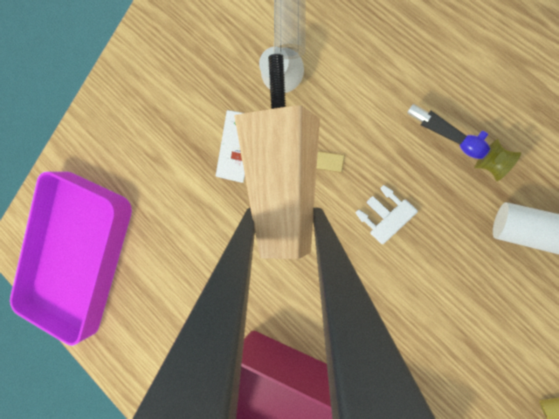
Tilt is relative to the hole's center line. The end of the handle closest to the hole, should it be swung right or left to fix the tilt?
It should be swung right.
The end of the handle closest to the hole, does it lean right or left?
It leans left.
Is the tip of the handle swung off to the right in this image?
No.
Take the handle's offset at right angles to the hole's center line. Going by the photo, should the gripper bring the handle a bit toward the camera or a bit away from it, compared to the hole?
A bit toward the camera, 2.5 mm.
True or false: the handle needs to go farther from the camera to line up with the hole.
False
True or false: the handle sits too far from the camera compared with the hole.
True
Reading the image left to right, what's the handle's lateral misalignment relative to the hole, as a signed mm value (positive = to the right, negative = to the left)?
-5.1 mm
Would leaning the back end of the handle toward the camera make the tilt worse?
No
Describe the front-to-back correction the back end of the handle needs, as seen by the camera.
Leaning toward the camera
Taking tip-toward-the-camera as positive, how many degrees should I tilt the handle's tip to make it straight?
-6 degrees
